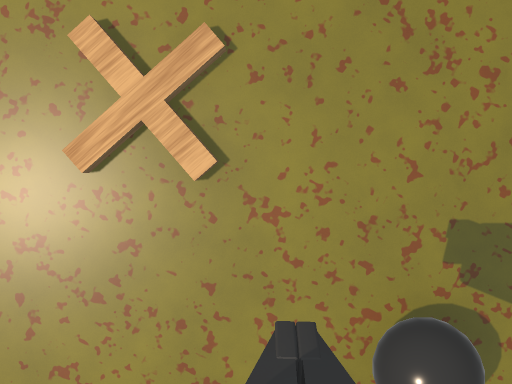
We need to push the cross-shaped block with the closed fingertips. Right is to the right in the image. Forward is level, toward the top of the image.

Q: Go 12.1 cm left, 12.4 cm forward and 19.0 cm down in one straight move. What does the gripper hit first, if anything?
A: The cross-shaped block
